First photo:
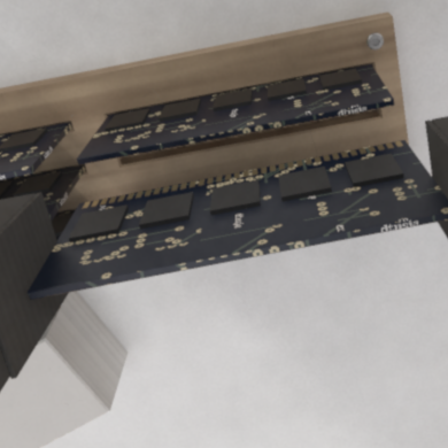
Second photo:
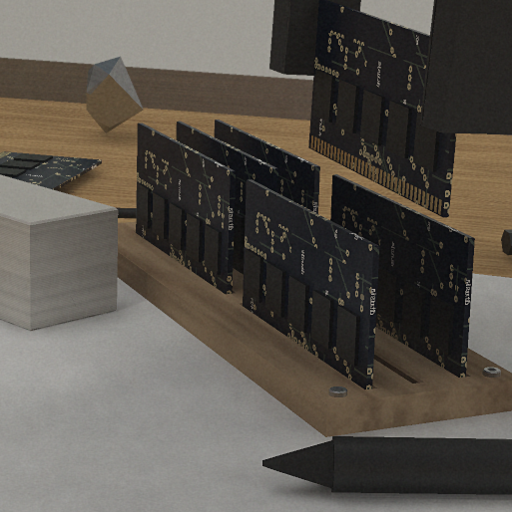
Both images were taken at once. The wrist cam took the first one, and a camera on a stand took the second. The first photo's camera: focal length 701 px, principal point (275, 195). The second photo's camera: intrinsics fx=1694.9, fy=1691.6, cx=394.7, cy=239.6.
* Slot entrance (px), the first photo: (248, 138)
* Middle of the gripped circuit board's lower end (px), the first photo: (241, 174)
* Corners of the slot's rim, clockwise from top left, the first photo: (122, 158), (375, 110), (376, 117), (124, 165)
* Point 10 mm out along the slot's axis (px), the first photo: (247, 149)
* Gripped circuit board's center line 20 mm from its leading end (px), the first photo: (241, 209)
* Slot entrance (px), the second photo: (347, 337)
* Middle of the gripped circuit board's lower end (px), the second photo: (373, 180)
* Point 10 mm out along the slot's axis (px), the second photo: (349, 300)
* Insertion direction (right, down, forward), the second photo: [-0.05, 0.97, 0.24]
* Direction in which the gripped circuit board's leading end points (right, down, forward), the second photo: [-0.08, 0.96, 0.26]
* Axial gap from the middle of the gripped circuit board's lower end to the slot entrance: 41.5 mm
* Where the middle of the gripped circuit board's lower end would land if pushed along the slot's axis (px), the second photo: (365, 336)
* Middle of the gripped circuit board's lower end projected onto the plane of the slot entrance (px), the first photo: (246, 120)
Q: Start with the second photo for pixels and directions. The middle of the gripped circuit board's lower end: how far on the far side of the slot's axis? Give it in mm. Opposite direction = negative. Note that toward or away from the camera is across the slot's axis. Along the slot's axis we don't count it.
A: 2.0
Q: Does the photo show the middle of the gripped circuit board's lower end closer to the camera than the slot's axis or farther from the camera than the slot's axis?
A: Farther
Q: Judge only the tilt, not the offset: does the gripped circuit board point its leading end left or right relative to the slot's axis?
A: Left
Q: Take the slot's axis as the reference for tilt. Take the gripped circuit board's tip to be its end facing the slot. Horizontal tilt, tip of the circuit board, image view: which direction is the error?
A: Left
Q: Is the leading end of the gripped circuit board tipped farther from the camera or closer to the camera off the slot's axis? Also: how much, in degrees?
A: 1.0° farther
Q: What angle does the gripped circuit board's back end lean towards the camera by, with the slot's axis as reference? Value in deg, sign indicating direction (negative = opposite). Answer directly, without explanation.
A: 1.0
